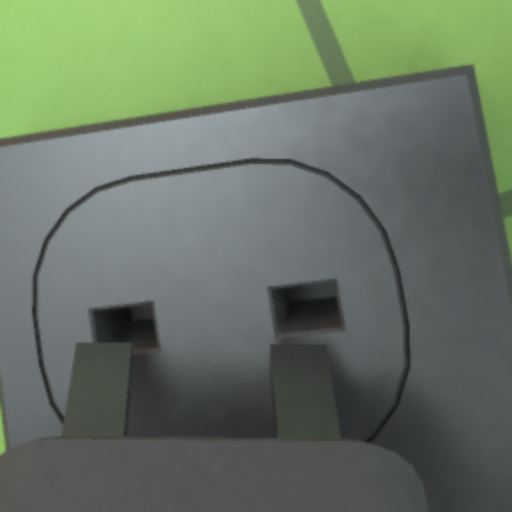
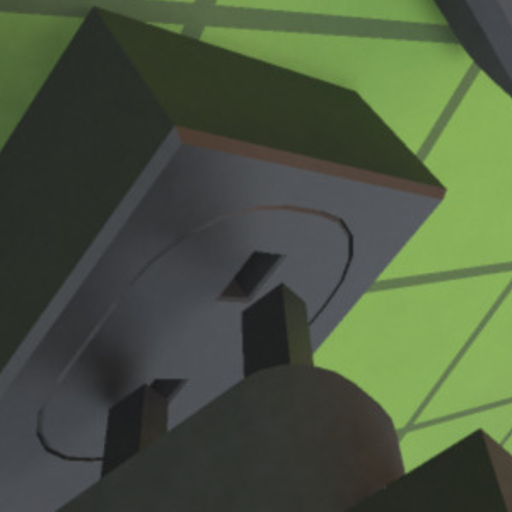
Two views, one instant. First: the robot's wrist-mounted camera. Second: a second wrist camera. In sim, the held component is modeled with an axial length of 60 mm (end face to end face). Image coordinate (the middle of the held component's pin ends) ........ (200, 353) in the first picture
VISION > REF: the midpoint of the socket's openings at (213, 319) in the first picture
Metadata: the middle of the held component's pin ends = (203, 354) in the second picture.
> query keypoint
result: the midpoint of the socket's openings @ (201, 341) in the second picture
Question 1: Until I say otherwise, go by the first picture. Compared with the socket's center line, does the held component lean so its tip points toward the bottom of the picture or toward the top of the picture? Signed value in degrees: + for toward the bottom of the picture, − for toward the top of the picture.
-30

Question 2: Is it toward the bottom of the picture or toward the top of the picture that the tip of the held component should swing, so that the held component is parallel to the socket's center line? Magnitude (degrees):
down, 30 deg

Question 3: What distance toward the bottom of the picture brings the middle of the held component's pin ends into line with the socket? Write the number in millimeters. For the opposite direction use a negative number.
-3.1

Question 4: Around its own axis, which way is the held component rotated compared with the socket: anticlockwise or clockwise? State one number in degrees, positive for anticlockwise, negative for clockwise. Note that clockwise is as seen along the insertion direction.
-12

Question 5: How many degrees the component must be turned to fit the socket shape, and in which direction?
12° counterclockwise
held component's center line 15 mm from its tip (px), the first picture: (200, 466)
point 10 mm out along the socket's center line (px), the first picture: (198, 341)
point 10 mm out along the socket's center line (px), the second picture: (241, 410)
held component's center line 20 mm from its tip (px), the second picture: (202, 504)
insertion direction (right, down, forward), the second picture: [-0.45, -0.56, 0.70]
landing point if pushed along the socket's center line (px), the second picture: (191, 332)
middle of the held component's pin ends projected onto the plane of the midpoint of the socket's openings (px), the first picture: (205, 345)

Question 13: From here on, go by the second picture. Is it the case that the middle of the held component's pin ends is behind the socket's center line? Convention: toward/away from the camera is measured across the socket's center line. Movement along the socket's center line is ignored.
no

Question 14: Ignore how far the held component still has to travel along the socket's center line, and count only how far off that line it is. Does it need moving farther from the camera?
Yes.
